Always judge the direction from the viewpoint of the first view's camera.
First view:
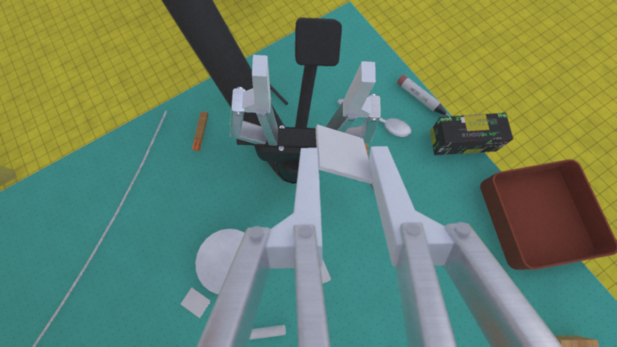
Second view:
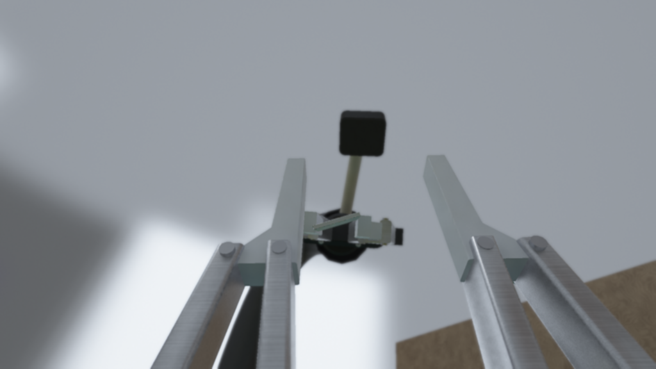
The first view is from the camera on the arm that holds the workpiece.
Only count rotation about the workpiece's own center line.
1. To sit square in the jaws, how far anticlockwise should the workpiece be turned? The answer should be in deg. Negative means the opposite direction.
21
